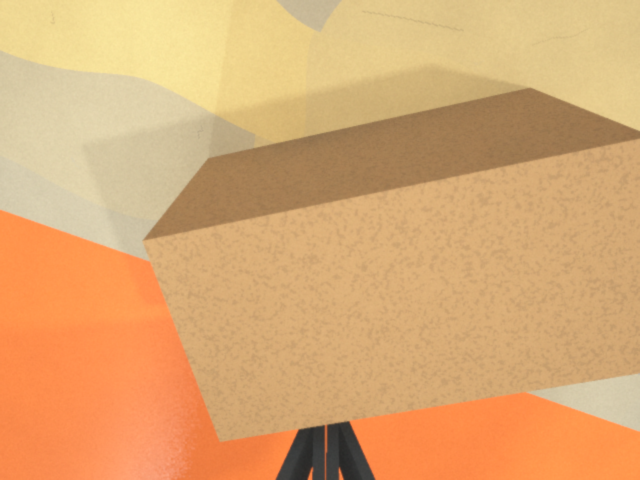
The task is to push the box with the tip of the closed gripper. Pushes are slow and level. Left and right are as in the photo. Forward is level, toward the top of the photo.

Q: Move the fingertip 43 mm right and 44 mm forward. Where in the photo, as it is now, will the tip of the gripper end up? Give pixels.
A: [538, 264]

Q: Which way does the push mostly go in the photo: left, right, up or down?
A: right

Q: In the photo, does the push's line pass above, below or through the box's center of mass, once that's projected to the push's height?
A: Below it

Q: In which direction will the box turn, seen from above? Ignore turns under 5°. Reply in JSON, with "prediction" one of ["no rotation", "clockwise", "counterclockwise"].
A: {"prediction": "counterclockwise"}
